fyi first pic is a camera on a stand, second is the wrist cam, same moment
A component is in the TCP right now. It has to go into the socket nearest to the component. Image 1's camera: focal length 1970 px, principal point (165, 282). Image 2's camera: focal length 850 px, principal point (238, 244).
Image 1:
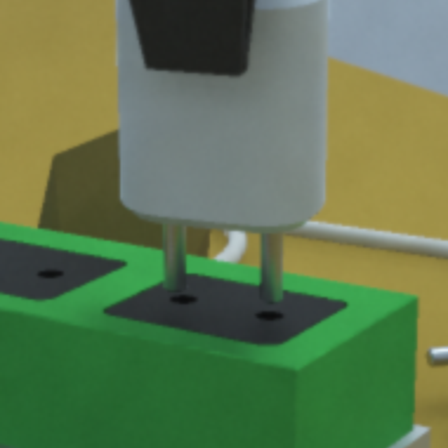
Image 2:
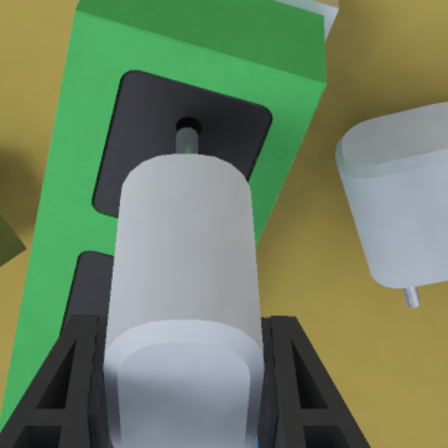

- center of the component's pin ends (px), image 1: (223, 294)
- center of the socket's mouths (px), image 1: (226, 307)
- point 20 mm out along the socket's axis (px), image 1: (226, 206)
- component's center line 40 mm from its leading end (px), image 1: (222, 91)
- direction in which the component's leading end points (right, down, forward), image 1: [0.02, 0.92, 0.38]
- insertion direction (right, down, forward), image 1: [0.00, 0.95, 0.30]
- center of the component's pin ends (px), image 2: (186, 173)
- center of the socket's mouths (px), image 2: (177, 163)
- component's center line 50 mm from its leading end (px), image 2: (184, 357)
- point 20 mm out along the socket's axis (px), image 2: (166, 225)
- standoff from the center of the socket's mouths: 3 mm
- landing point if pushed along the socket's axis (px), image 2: (188, 163)
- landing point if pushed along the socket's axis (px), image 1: (223, 311)
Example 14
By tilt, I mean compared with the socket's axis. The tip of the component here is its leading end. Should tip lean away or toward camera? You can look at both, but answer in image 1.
toward
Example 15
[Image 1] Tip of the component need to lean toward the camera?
Yes
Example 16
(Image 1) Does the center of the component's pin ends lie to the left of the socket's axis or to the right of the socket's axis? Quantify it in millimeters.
left, 1 mm
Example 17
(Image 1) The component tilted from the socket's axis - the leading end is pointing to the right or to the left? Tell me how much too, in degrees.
right, 1°
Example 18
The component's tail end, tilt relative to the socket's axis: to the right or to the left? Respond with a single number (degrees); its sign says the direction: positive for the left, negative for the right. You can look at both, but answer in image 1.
1
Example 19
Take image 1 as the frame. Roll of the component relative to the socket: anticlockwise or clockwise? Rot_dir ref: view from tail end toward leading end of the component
anticlockwise
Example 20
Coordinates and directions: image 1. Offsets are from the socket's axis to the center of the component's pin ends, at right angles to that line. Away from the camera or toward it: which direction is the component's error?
Toward the camera.
